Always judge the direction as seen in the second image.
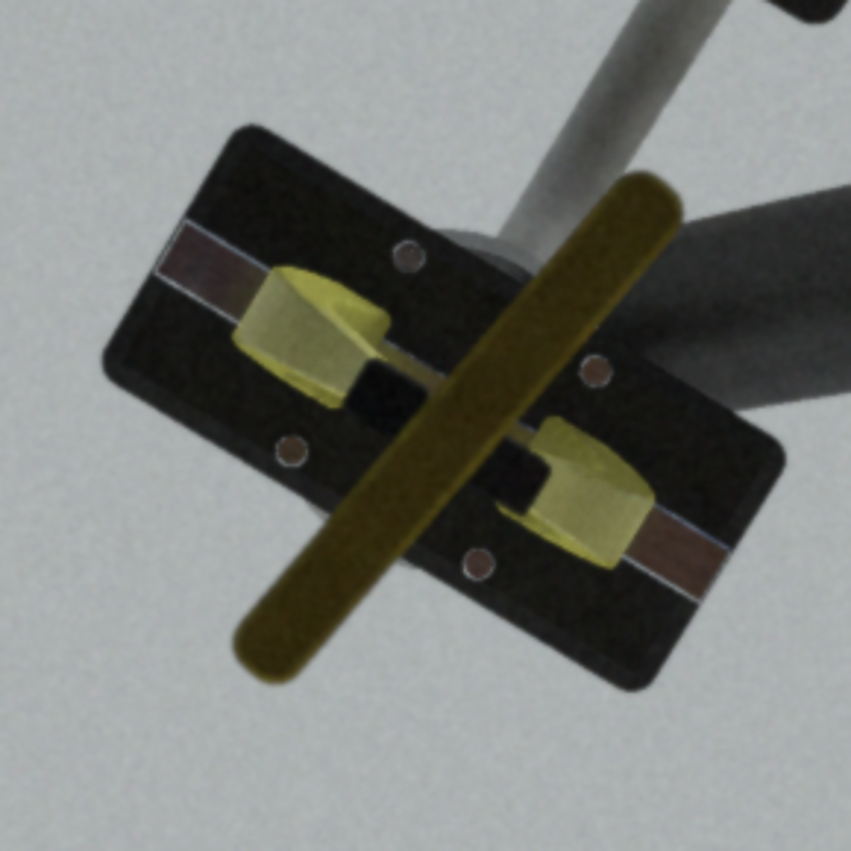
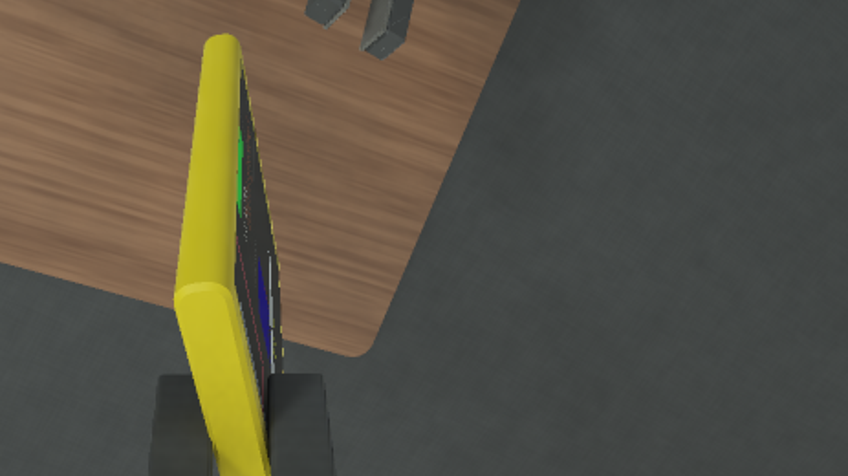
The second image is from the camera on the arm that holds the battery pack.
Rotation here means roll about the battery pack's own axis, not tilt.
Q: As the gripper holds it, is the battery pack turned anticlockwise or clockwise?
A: anticlockwise
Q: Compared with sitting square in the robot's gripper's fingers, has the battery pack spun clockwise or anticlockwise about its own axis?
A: anticlockwise
